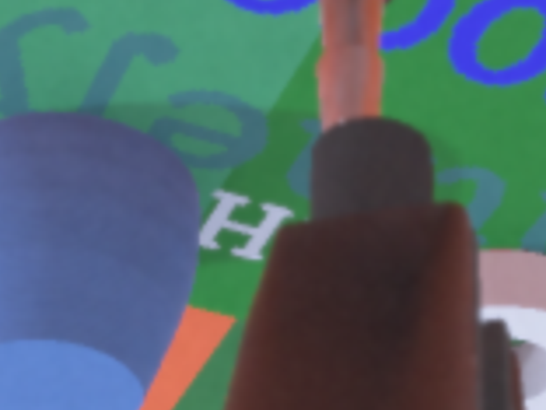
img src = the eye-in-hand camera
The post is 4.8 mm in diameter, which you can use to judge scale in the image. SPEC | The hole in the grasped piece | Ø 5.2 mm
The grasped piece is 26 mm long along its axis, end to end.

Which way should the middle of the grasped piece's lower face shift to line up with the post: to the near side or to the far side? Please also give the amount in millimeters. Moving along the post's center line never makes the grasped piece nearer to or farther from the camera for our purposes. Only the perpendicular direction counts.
1.1 mm to the far side
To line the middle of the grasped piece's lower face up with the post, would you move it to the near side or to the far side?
Far side
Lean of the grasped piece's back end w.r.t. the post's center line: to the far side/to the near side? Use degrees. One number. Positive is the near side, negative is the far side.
1
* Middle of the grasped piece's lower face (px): (371, 153)
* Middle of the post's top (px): (349, 137)
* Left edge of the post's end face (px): (322, 137)
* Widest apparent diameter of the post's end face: 54 px
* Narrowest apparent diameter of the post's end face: 34 px
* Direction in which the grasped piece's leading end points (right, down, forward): [-0.01, -0.83, 0.56]
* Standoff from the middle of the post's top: 2.2 mm
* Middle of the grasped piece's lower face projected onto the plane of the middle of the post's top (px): (371, 127)
